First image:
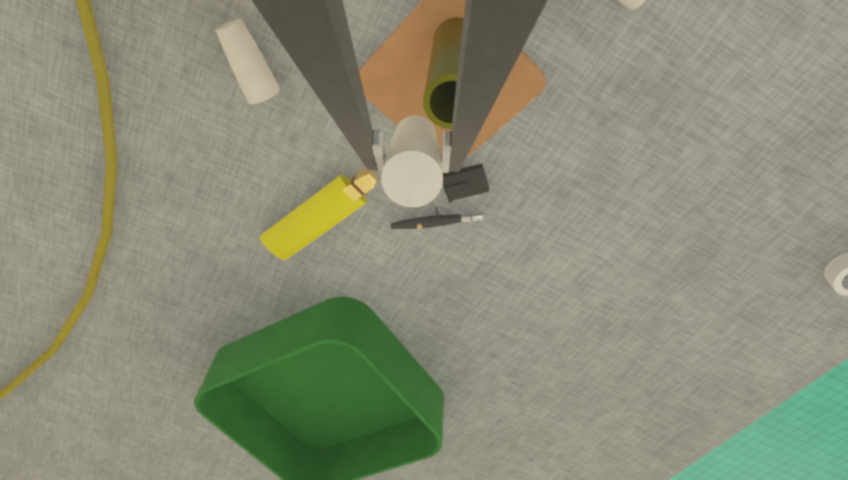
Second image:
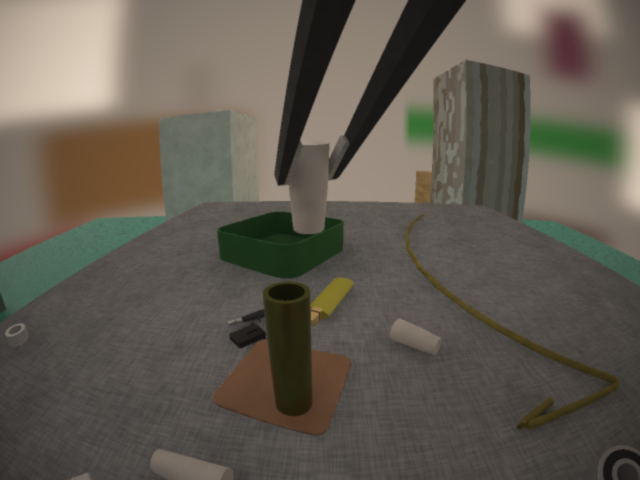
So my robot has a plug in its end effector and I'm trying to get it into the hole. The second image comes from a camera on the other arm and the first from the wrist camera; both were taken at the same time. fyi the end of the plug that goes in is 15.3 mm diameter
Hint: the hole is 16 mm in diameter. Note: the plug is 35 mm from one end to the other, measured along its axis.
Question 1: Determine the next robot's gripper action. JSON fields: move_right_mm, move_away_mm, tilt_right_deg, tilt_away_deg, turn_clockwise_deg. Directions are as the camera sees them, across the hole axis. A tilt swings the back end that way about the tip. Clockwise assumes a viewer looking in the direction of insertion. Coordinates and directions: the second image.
{"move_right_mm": -10.1, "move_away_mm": -3.8, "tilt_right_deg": 0, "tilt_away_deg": 7, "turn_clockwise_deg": 0}
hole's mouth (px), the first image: (452,102)
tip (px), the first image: (415,134)
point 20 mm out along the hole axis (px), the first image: (450,126)
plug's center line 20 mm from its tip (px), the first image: (413,158)
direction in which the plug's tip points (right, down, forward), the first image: [0.02, -0.50, 0.86]
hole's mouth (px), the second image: (286,291)
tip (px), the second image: (308,228)
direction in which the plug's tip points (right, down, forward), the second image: [0.00, 0.91, 0.41]
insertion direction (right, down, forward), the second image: [0.00, 0.95, 0.30]
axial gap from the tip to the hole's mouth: 27 mm
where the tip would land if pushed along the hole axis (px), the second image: (309,287)
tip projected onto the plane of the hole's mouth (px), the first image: (421,101)

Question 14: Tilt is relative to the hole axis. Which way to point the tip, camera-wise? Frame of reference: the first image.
Toward the camera.

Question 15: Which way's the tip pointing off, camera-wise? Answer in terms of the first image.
Away from the camera.

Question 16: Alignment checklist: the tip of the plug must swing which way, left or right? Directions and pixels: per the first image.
right
